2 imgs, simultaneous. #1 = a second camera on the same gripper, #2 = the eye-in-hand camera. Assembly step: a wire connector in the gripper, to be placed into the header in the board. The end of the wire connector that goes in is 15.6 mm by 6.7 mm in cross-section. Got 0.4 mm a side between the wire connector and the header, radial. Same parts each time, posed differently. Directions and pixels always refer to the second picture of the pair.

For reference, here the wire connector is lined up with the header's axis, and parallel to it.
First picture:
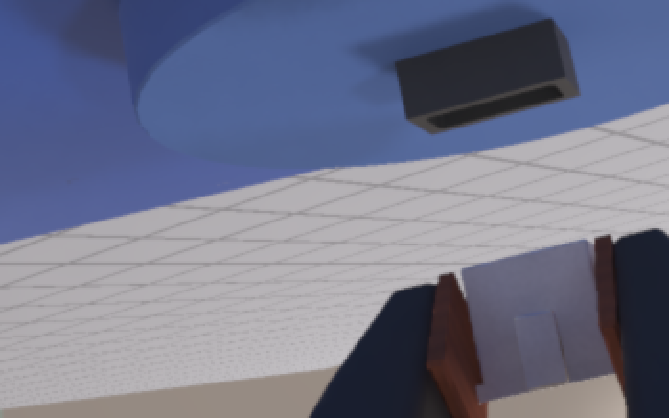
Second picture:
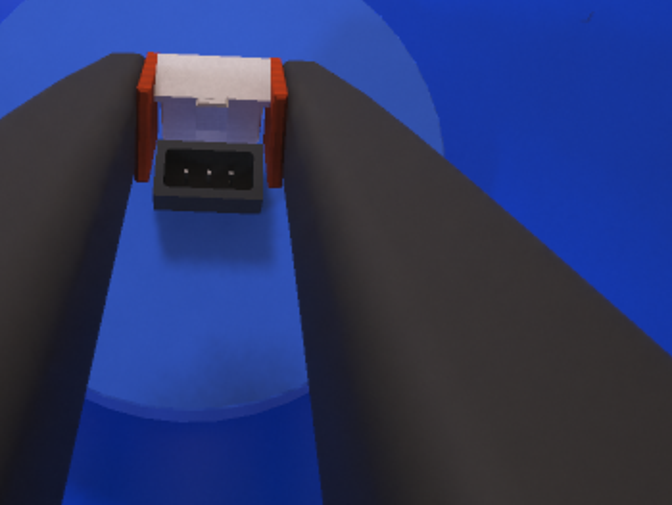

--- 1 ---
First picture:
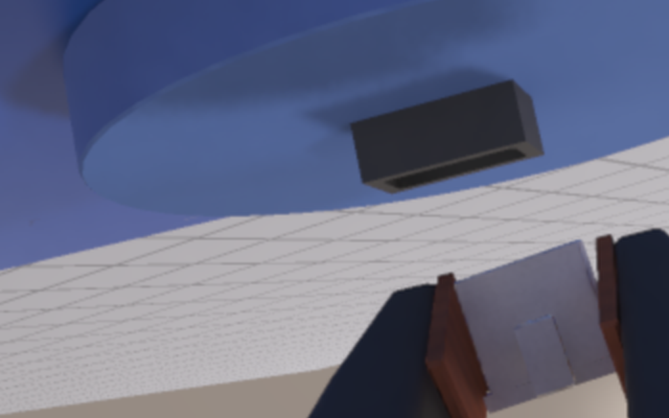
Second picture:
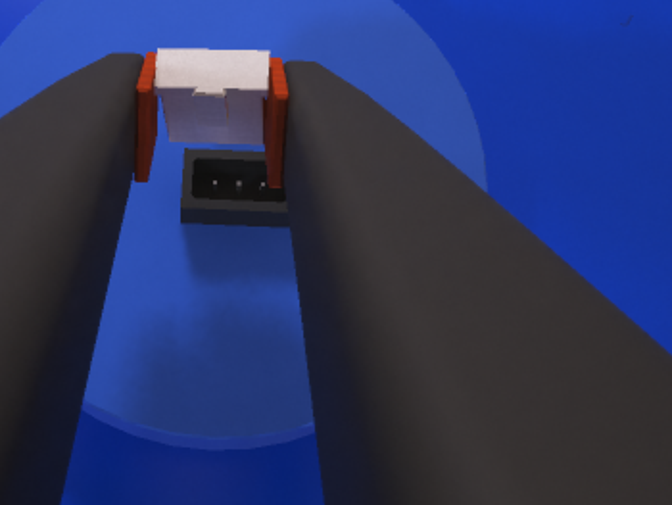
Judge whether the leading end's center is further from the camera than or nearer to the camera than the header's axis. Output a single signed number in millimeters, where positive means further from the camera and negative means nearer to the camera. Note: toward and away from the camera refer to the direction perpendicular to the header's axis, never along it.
+3.8
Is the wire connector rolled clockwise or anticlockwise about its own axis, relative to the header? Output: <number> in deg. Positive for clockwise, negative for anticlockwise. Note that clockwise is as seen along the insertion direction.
+2
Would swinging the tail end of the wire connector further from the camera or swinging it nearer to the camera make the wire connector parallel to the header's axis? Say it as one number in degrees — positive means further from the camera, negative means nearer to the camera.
-6
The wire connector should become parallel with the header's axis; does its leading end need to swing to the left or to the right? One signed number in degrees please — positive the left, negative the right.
+6
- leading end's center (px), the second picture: (218, 126)
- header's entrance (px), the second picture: (239, 179)
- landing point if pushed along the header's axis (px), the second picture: (216, 157)
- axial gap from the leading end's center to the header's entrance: 11.8 mm

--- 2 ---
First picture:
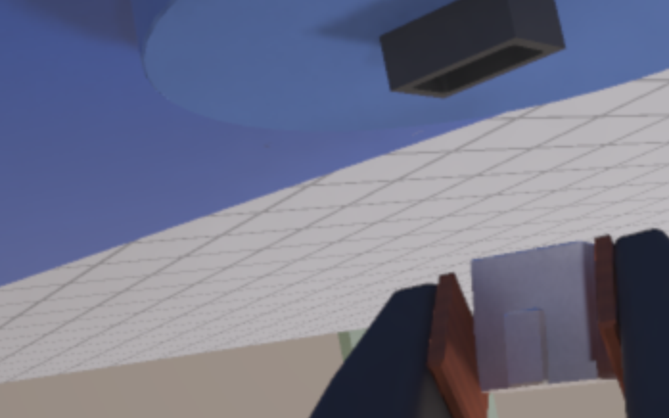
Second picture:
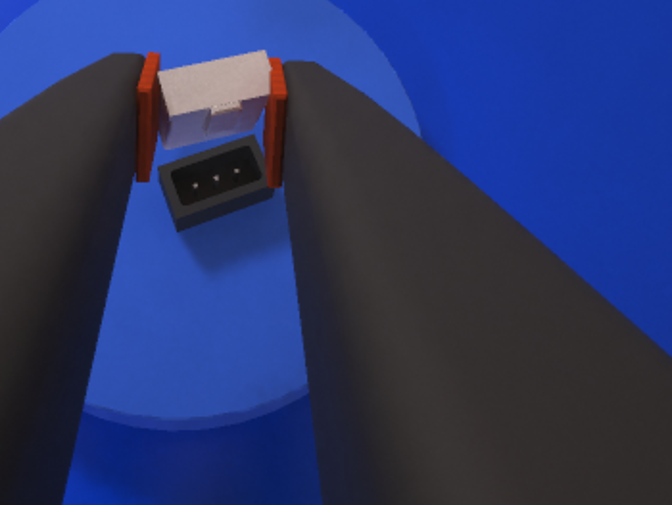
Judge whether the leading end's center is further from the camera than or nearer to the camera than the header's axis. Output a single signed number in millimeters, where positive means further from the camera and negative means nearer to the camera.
-0.9
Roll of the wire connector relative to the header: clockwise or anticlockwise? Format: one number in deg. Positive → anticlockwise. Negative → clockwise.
-4
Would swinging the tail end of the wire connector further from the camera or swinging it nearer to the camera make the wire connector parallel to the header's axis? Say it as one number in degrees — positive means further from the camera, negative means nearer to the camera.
+4
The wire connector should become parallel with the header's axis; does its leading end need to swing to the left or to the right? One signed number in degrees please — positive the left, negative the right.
-7
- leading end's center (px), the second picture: (204, 121)
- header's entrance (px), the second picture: (216, 174)
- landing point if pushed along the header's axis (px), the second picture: (202, 178)
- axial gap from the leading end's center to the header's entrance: 24.0 mm

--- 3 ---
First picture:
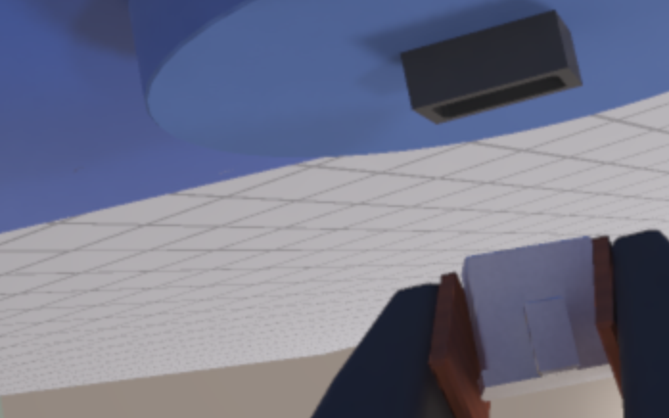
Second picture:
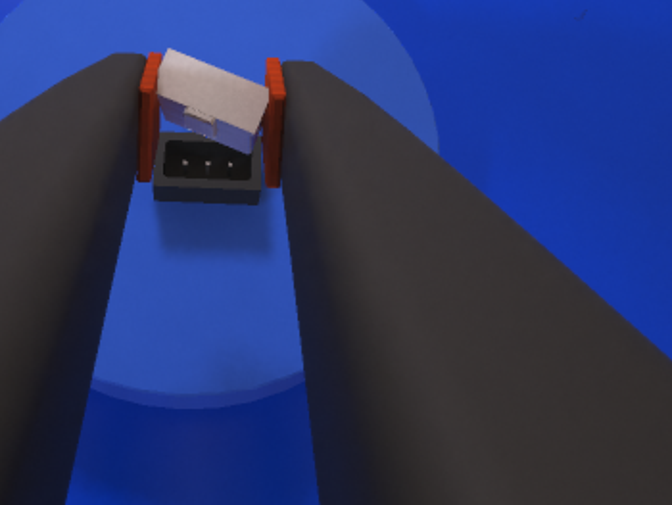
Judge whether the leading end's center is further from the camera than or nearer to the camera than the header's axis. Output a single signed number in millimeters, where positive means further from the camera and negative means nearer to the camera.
-1.7
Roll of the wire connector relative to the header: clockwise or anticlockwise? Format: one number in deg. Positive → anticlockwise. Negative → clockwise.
-21
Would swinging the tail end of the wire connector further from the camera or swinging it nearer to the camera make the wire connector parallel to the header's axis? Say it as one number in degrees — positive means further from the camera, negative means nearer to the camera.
+12
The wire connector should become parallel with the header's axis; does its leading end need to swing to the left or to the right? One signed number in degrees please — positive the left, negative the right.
+3
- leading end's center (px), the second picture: (214, 119)
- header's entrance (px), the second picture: (208, 160)
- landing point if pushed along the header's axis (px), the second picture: (211, 168)
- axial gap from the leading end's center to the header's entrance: 20.0 mm

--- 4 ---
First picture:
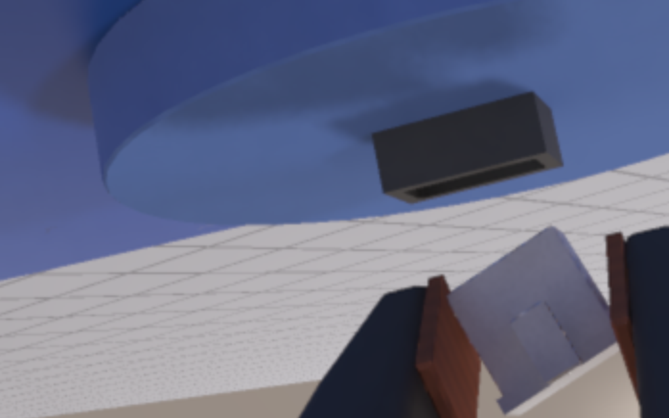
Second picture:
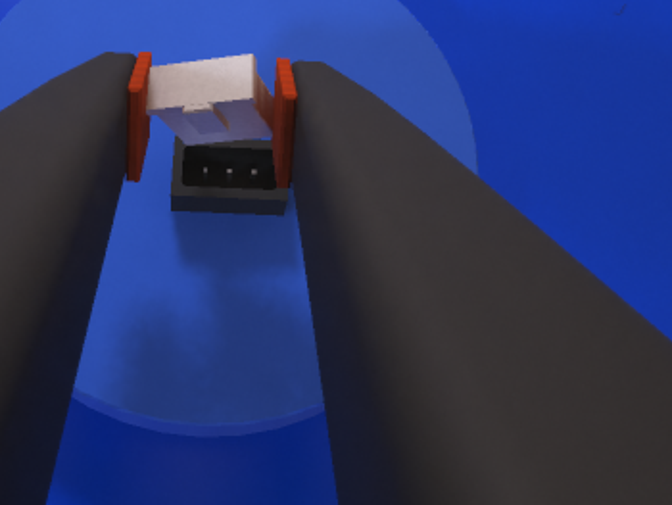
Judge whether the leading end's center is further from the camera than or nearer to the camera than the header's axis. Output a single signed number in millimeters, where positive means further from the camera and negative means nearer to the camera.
+3.5
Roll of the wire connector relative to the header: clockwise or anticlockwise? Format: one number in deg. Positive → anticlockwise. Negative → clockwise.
0
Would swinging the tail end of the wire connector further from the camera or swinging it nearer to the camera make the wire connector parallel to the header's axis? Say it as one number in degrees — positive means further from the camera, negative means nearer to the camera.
+5
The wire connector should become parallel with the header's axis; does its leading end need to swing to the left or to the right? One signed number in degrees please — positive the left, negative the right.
+20
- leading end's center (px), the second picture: (230, 122)
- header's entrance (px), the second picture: (230, 167)
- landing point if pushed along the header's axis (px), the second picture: (227, 148)
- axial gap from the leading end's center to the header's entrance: 10.1 mm
